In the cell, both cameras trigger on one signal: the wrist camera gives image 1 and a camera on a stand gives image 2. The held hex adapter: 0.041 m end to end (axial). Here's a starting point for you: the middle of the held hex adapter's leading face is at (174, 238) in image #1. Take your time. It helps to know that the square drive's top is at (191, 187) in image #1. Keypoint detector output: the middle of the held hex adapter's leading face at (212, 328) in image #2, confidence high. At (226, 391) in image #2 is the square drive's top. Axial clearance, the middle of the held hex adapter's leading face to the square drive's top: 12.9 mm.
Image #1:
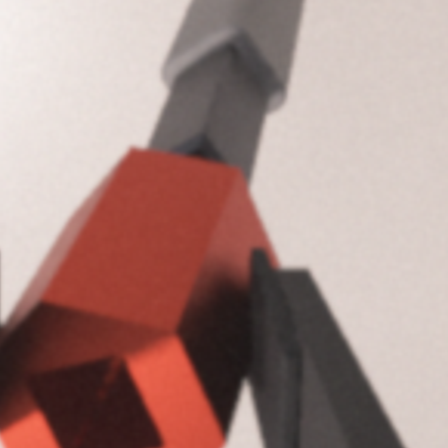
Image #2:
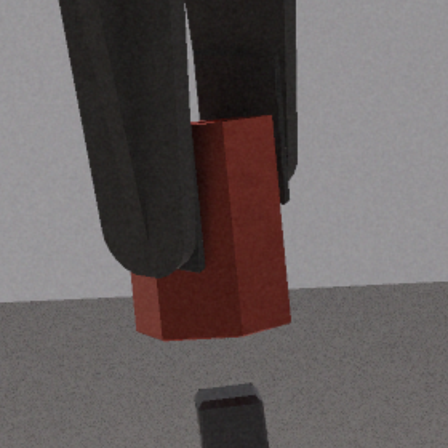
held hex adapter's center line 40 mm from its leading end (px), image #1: (96, 408)
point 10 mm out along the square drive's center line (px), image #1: (181, 219)
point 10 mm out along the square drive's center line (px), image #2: (219, 342)
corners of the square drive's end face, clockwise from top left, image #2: (198, 388), (251, 382), (256, 395), (201, 401)
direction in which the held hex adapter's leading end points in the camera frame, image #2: [0.11, 0.99, 0.08]
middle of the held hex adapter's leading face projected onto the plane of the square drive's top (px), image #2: (221, 390)
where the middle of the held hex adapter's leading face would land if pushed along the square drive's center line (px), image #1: (187, 196)
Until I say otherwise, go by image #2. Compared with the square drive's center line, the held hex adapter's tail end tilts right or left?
right
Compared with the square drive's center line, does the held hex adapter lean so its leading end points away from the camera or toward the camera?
toward
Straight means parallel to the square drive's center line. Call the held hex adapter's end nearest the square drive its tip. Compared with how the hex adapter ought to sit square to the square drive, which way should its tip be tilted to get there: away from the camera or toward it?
Away from the camera
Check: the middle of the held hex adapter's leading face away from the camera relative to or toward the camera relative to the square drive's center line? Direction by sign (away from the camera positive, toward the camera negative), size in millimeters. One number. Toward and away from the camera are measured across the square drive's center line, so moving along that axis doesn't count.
1
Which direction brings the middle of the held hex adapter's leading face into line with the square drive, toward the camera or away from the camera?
toward
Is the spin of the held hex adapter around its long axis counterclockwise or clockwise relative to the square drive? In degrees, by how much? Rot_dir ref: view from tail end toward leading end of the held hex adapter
clockwise, 12°
